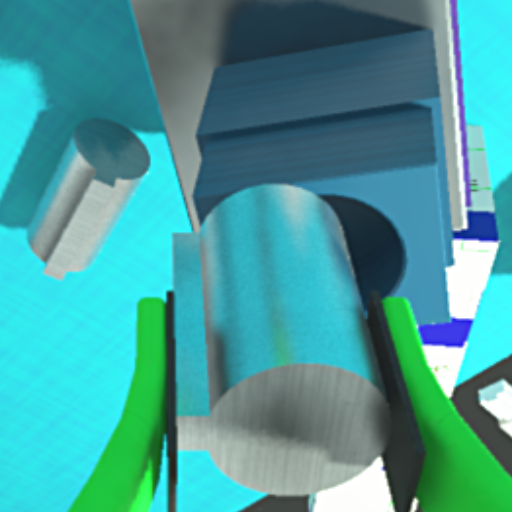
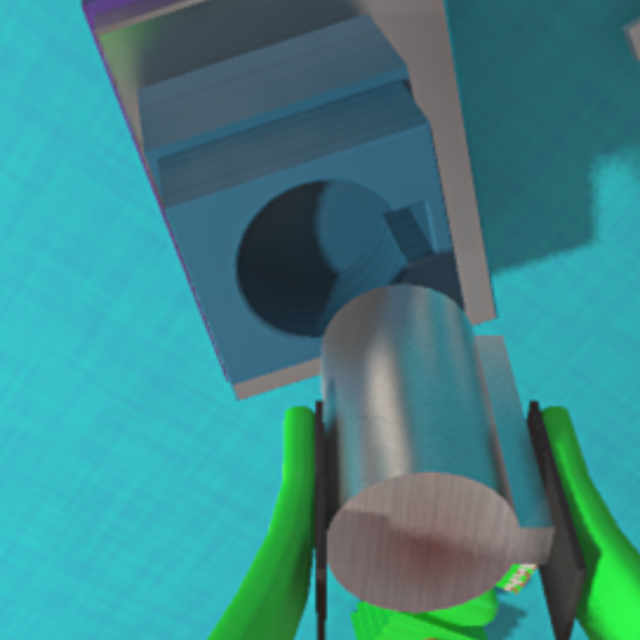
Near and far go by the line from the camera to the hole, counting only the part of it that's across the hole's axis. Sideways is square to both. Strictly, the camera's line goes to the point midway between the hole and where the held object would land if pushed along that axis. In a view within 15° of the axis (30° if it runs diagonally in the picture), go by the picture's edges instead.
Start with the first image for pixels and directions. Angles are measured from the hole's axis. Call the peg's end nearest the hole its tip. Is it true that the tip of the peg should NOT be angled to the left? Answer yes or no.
yes

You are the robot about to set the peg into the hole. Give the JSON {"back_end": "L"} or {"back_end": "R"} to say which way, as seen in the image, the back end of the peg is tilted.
{"back_end": "R"}

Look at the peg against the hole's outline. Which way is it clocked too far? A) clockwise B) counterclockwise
A

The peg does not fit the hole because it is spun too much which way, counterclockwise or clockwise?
clockwise

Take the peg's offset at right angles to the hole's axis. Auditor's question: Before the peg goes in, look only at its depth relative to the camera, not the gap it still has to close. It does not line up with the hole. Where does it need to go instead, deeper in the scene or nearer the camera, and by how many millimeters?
Deeper in the scene, 12 mm

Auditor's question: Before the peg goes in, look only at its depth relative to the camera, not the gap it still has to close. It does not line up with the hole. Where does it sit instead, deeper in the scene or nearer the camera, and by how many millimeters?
Nearer the camera, 12 mm

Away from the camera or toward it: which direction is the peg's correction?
Away from the camera.

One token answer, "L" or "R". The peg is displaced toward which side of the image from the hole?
L
